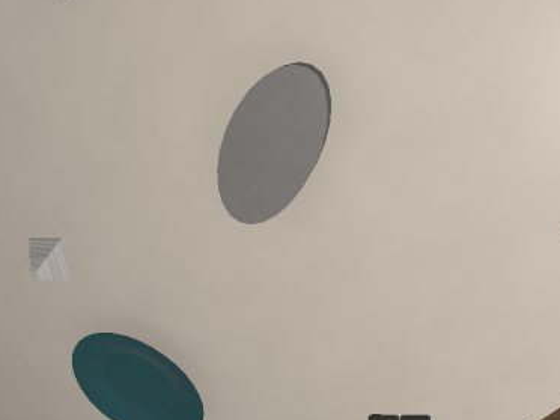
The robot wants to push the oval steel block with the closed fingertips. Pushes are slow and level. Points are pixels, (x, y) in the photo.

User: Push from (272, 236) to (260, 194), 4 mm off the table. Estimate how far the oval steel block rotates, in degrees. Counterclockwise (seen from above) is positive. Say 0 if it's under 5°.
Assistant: -11
